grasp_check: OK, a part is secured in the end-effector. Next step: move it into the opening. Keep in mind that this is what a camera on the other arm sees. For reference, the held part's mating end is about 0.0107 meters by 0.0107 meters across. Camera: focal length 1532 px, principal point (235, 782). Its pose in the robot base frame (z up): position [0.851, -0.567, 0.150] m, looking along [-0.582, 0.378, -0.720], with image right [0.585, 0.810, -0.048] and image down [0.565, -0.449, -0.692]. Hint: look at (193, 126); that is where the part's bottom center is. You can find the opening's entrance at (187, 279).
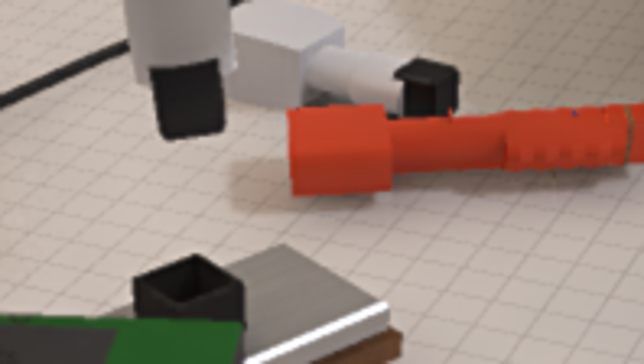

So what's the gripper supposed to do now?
Tilt the part's top 4° to the right, pivoting on its bottom. Twist it 34° anticlockwise, as seen from its top. Shift the part 2.8 mm to the left and 3.7 mm away from the viewer. Then push it straight in.

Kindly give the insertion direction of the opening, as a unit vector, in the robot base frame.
[0.00, 0.00, -1.00]

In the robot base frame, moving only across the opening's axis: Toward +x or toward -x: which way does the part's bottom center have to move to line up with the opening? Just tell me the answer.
-x
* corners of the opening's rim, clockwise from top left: (138, 278), (196, 255), (236, 281), (178, 304)
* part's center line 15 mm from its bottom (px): (179, 26)
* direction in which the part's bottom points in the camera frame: [0.13, 0.71, 0.69]
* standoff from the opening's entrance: 27.9 mm
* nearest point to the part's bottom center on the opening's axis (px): (175, 117)
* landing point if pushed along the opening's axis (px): (204, 289)
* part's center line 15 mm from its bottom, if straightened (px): (186, 26)
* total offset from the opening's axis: 4.6 mm
